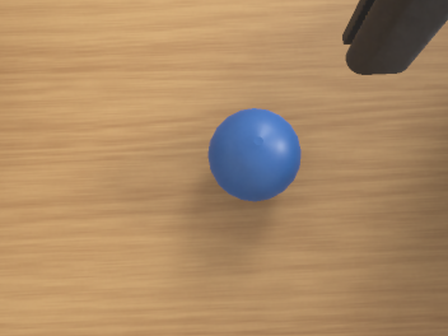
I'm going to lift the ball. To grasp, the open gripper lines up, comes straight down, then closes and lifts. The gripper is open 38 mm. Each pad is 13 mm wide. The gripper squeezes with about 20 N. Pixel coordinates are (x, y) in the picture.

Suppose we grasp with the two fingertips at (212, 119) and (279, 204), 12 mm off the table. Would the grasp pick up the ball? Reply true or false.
true
